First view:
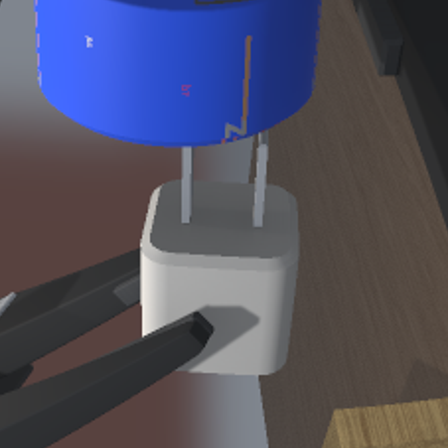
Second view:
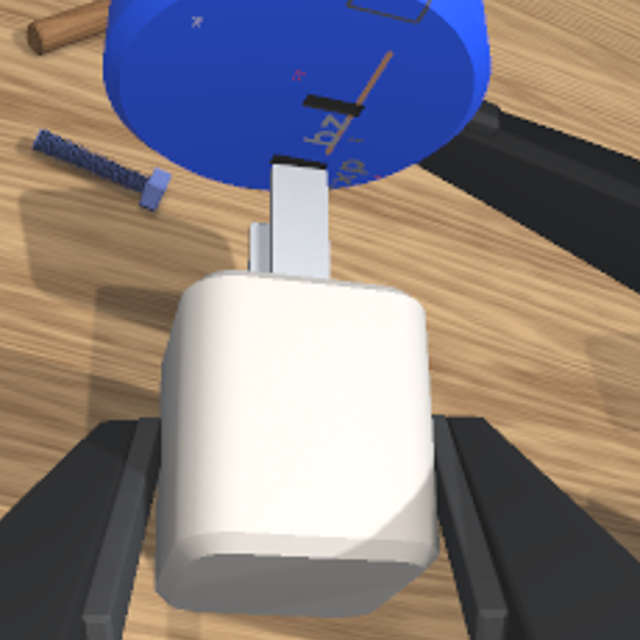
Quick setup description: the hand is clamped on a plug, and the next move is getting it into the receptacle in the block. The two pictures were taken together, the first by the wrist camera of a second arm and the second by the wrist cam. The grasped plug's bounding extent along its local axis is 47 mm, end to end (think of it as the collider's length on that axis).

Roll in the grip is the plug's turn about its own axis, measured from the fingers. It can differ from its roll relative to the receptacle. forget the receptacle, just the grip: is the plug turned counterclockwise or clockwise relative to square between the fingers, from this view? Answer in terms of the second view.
clockwise

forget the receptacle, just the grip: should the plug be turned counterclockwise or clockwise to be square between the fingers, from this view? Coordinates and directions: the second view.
counterclockwise

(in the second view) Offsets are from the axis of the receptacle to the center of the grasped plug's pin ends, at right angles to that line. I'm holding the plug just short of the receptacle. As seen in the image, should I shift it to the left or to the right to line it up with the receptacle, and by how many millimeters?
To the right, 3.6 mm

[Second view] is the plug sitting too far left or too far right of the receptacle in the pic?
too far left

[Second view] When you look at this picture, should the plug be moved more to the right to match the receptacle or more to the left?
right

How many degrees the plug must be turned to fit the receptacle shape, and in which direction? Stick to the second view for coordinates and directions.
5° clockwise

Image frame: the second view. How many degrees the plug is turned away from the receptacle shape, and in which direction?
5° counterclockwise

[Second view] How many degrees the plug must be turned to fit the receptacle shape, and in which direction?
5° clockwise
